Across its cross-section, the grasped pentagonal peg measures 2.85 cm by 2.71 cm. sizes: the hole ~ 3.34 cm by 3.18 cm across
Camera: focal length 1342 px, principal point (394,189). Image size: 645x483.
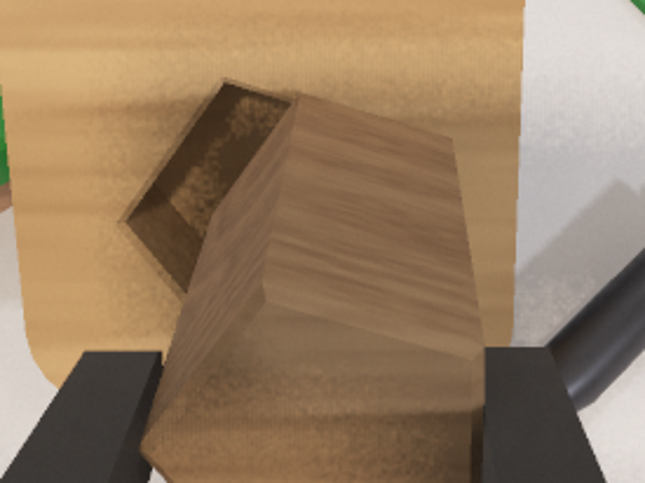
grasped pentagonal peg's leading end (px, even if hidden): (345,209)
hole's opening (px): (276,224)
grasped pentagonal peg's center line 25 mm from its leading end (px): (338,302)
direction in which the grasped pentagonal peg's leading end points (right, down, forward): [-0.01, -0.35, 0.94]

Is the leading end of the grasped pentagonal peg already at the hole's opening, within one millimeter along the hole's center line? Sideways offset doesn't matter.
yes
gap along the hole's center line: 0.3 mm
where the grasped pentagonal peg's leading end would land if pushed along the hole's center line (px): (345,208)

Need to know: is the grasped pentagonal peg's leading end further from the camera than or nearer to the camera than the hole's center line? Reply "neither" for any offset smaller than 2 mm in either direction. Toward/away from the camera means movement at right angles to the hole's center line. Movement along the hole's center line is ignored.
nearer

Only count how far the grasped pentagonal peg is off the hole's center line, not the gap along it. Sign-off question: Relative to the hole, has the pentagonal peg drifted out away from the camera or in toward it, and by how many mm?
In toward the camera, 3.0 mm

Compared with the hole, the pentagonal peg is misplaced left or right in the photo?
Right

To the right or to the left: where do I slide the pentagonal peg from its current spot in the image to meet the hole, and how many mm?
To the left, 7.5 mm
